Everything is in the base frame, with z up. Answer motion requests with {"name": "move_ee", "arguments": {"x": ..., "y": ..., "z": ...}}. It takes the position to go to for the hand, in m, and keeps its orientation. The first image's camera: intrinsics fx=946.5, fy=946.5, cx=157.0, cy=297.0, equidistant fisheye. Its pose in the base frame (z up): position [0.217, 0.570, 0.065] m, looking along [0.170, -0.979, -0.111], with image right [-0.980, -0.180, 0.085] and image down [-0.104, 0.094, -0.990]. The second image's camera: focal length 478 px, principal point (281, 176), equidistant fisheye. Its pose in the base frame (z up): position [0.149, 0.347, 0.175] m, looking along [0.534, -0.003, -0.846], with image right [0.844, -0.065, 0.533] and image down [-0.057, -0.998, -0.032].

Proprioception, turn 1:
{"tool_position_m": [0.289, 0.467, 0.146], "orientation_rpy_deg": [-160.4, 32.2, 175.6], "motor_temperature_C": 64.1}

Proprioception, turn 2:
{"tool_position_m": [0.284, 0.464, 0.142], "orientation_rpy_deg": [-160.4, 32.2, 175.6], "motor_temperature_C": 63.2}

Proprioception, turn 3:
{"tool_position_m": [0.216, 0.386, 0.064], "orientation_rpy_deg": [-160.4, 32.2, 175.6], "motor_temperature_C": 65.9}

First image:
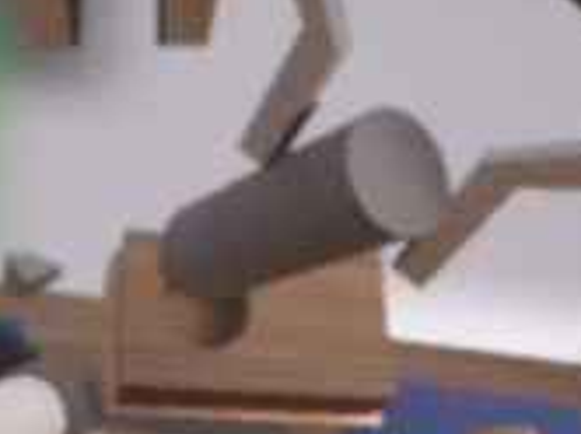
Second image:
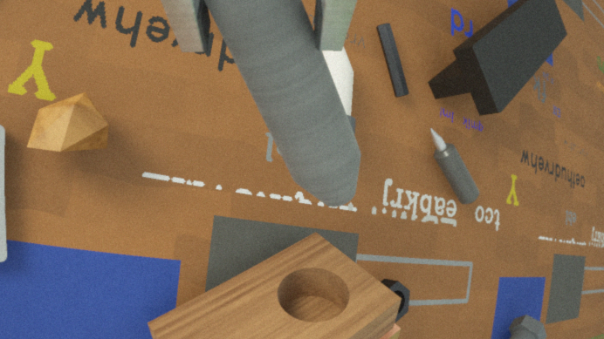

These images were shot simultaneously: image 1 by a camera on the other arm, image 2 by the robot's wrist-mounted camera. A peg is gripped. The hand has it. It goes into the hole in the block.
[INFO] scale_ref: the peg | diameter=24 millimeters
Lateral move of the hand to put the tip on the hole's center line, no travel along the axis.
{"name": "move_ee", "arguments": {"x": 0.203, "y": 0.379, "z": 0.069}}

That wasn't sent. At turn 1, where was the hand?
[0.289, 0.467, 0.146]

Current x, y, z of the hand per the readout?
[0.216, 0.386, 0.064]
